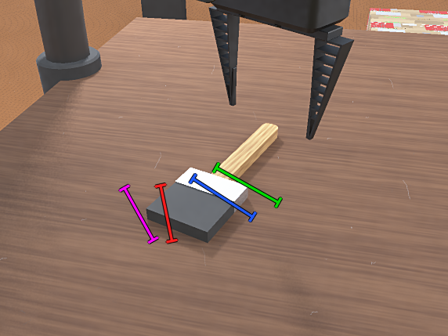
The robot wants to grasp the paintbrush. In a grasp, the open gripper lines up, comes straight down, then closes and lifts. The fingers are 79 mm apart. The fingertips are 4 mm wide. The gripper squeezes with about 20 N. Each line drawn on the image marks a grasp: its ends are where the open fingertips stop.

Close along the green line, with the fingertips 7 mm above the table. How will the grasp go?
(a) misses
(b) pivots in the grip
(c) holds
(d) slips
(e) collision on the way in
c
